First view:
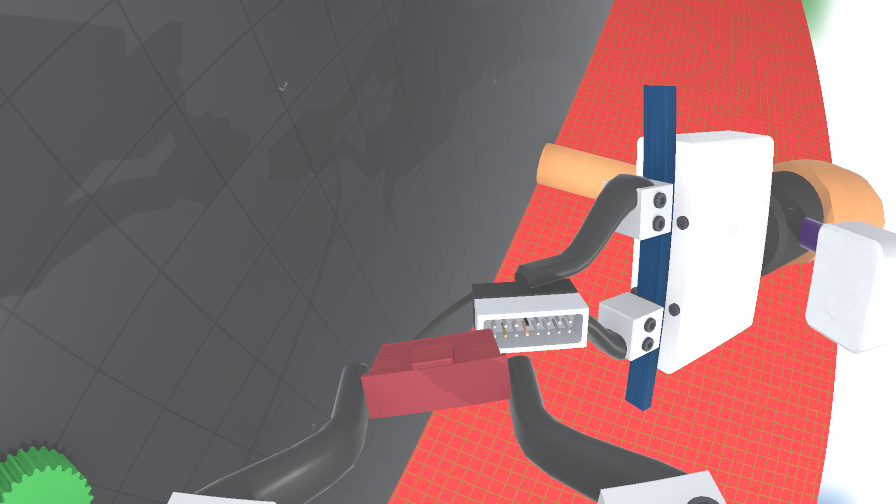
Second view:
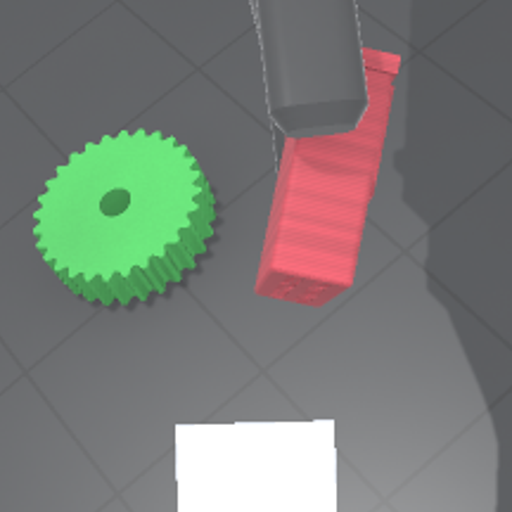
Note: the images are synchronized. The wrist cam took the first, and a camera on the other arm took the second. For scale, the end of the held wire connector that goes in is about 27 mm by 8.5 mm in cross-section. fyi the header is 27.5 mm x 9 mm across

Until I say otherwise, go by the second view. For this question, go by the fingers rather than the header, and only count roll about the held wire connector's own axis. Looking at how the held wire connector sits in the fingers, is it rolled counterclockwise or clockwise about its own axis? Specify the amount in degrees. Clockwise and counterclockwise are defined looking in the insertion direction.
6° counterclockwise

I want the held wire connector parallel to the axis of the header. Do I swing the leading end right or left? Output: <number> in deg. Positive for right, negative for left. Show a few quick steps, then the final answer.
Leading end at (298, 291)
10 mm back along its center line: (315, 204)
If it were straight, that would be at (295, 202)
The difference has a component of 20.2 px right
At about 8.93 px/mm, that's 20.2 / 8.93 = 2.3 mm
Its rear end leans asin(2.3 / 10) = 13° that way, so its leading end points left
Final answer: 13

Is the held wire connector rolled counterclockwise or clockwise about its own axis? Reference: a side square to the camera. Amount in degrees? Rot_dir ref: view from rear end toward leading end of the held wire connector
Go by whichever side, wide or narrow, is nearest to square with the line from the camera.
4° counterclockwise

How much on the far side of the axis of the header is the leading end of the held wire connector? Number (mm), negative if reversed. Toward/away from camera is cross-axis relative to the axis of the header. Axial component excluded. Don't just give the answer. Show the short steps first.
The second view: leading end at (298, 291), header at (262, 422)
The first view: leading end at (438, 353), header at (533, 332)
Let g be the gap along the axis, d the offset away from the second view's camera, and s the offset to the right in the second view
s ≈ 3.9 mm
In the second view it looks 14.5 mm out along the axis: 1.0 g = 14.5
In the first view it looks -23.1 mm across the axis (right is positive): -0.95 d + 0.32 s = -23.1
Solving: g = 14.5 mm, d = 25.6 mm
Final answer: 25.6

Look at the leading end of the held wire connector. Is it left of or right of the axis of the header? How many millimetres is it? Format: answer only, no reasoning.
3.9 mm right

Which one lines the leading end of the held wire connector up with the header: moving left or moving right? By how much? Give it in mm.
3.9 mm left

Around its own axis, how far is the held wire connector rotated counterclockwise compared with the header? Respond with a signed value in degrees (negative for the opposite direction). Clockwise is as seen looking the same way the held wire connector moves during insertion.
6
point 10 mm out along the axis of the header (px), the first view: (540, 349)
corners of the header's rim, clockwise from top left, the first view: (483, 320), (583, 313), (581, 342), (483, 349)
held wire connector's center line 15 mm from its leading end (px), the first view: (437, 373)
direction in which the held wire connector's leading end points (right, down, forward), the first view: [0.00, -0.09, 1.00]
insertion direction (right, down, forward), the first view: [-0.02, -0.31, 0.95]
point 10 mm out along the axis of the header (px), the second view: (259, 310)
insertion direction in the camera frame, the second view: [0.03, 1.00, -0.07]
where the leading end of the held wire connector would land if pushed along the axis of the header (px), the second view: (302, 421)
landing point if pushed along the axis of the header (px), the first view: (438, 326)

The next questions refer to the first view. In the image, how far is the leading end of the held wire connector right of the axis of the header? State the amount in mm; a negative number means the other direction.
-24.8

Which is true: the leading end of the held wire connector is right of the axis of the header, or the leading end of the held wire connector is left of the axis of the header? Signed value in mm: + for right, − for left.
-24.8

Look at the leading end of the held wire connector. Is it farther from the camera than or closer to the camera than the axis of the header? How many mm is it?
7.4 mm closer
